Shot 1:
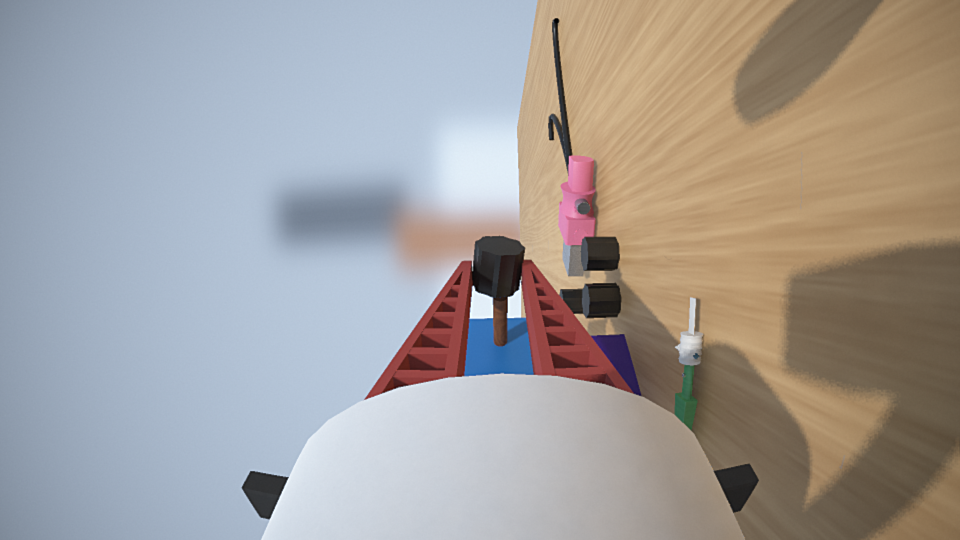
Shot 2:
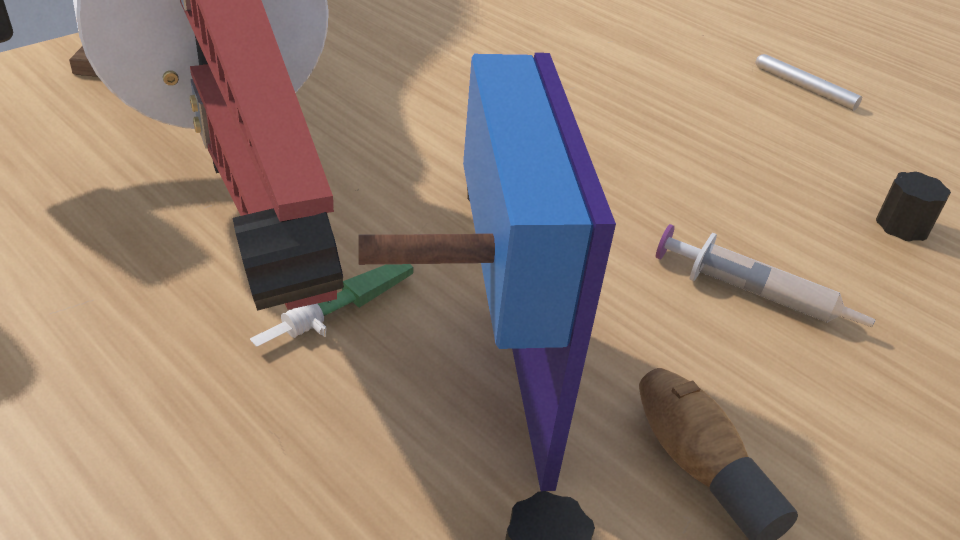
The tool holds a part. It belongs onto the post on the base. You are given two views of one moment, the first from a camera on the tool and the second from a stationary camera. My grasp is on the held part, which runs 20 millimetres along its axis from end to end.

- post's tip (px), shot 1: (500, 296)
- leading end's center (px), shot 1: (495, 286)
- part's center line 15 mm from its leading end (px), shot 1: (498, 255)
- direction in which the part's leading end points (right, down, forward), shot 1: [-0.09, 0.89, 0.45]
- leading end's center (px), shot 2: (332, 242)
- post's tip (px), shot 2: (358, 249)
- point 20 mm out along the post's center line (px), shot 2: (270, 250)
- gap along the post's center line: 6 mm
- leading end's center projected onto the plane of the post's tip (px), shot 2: (358, 242)
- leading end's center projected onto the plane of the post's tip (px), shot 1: (495, 296)

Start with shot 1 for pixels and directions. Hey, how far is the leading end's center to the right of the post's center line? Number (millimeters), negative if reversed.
-2

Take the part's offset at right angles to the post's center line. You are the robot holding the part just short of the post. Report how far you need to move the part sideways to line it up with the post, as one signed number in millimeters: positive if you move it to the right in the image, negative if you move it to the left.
+2 mm

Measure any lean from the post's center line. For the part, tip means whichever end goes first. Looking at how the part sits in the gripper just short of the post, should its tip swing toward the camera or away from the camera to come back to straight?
Its tip should swing 13° away from the camera.

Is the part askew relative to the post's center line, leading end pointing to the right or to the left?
left

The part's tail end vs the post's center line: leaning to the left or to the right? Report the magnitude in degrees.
right, 7°
